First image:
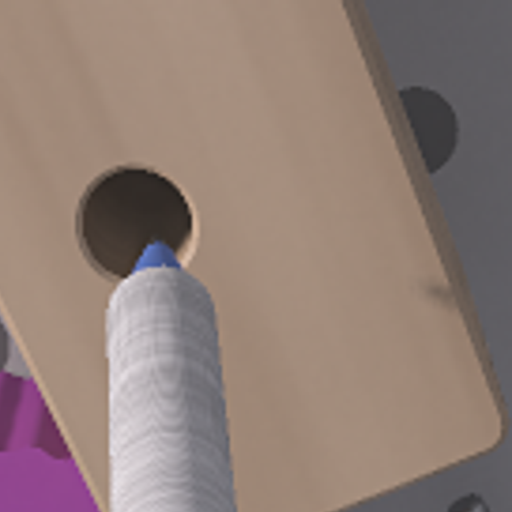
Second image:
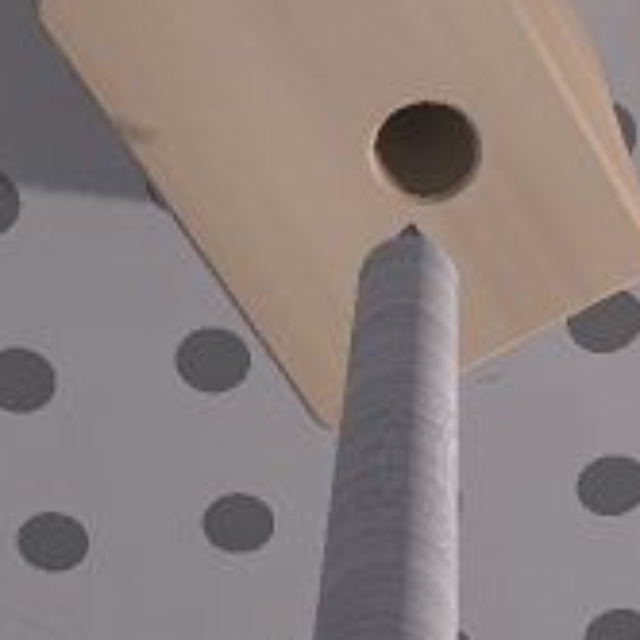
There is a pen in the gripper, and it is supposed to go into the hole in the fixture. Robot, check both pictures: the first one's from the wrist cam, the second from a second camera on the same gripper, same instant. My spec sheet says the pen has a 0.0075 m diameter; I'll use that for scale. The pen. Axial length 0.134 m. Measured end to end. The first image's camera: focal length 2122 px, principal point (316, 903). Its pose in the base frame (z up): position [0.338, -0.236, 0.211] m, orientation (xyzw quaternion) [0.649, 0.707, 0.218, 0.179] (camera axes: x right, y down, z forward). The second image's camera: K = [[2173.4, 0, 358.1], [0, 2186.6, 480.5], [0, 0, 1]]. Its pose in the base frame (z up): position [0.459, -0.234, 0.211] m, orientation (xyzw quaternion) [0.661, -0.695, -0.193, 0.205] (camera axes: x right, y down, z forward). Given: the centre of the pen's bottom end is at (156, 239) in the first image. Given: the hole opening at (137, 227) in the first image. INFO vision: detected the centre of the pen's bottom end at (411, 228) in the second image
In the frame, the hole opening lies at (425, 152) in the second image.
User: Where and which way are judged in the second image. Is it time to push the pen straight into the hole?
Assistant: Not yet. Tilt the pen's back end 3.1° right and 8.2° away from the camera, pivoting on its leading end. Shift the pen 2 mm right and 2 mm toward the camera. Then push it straight in.

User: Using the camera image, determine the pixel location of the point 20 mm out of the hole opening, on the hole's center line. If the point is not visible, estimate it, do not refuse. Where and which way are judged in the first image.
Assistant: (125, 305)

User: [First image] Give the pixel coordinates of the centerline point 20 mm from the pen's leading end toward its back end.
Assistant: (164, 365)

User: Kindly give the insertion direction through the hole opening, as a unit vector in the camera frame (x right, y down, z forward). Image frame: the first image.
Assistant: [-0.03, -0.54, 0.84]

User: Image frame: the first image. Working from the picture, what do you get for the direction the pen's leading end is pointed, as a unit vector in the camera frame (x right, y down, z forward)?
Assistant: [-0.08, -0.65, 0.75]

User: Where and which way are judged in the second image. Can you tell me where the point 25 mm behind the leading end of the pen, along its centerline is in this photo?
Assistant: (403, 341)

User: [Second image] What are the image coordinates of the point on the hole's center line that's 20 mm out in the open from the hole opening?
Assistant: (440, 261)

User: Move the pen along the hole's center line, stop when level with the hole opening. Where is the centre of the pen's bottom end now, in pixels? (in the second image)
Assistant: (405, 175)

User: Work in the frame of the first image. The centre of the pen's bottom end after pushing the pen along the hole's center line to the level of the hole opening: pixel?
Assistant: (161, 203)
